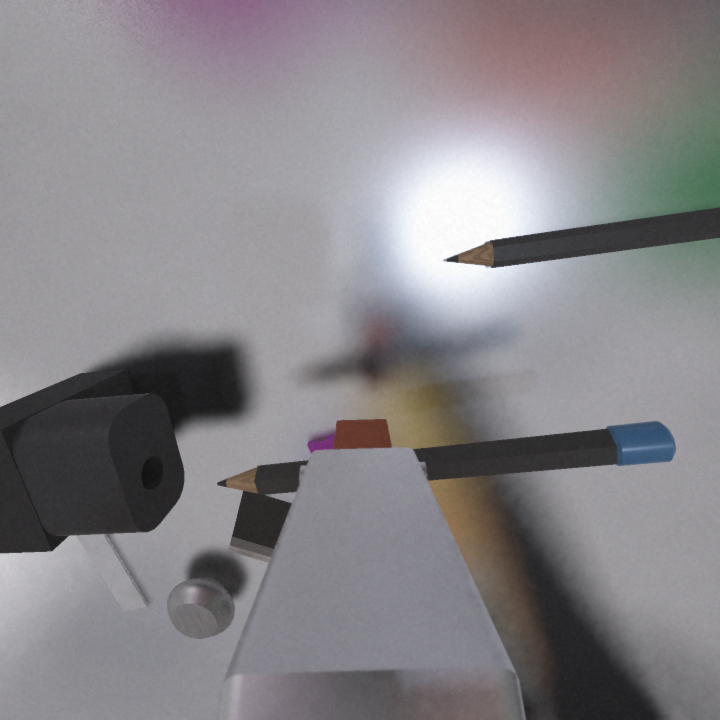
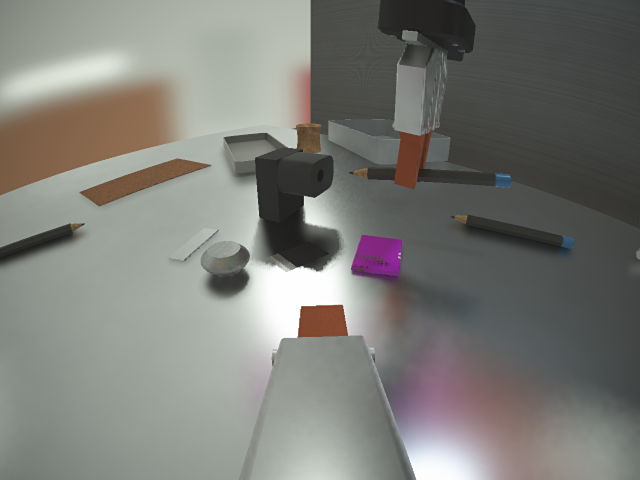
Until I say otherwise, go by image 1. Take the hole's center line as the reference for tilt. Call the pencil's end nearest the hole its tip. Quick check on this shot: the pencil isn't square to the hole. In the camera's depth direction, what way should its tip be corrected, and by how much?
Toward the camera, 8°
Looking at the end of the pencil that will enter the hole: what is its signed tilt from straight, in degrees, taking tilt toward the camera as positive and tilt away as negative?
-8°
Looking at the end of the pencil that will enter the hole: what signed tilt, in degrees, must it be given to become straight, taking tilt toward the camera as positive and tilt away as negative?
8°
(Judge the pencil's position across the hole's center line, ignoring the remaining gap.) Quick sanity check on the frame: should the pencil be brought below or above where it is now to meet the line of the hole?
Above
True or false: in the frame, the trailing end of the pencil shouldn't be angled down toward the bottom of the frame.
False
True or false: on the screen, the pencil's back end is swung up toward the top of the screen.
True
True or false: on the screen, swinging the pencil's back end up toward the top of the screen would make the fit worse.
True
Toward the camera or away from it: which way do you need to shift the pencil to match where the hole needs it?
Away
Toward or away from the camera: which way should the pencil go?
Away from the camera
